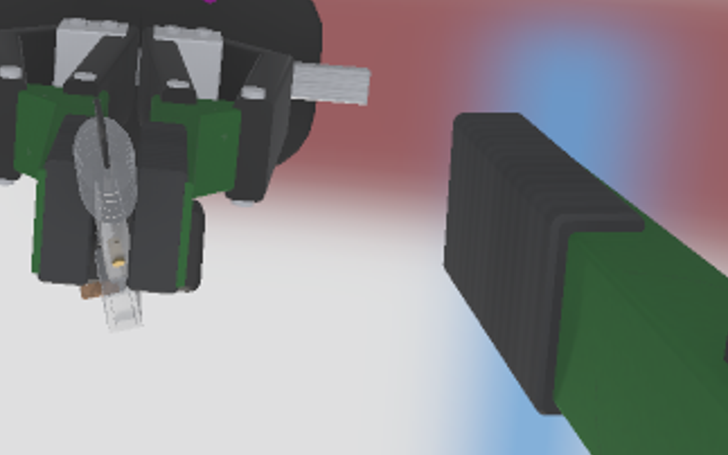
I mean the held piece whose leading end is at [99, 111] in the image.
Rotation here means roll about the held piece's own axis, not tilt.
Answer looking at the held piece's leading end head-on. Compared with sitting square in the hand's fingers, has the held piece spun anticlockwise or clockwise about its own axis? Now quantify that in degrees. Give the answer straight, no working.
anticlockwise, 17 degrees
